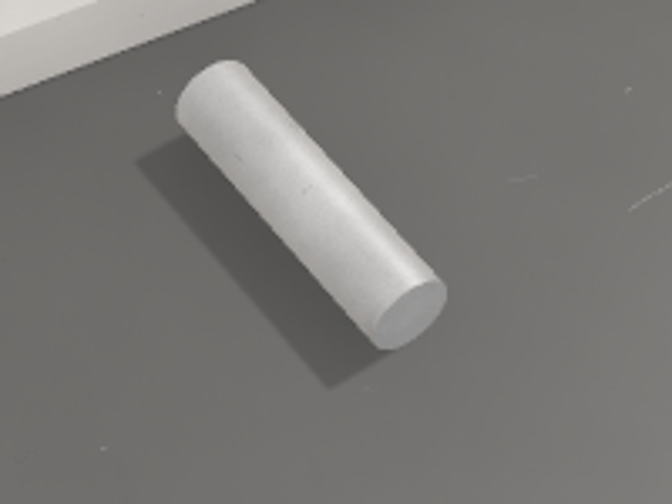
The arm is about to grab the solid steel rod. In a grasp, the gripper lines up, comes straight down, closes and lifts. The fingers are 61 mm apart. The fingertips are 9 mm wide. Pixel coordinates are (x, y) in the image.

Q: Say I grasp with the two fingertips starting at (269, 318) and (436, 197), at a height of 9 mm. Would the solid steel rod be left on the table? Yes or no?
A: No
